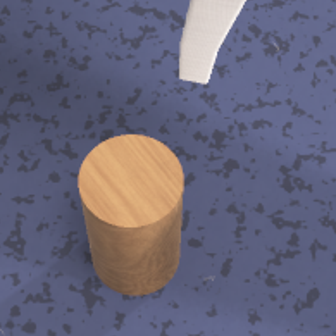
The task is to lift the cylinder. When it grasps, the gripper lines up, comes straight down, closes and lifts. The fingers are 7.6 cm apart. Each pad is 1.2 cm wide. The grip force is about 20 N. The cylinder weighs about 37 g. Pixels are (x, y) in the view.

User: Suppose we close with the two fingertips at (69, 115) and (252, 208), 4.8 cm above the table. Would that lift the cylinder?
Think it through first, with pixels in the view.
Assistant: Way in: clear.
The fingers overlap it by 1.5 cm from their tips.
They meet a corner or a slope.
That's too steep for friction to hold.
Answer: No
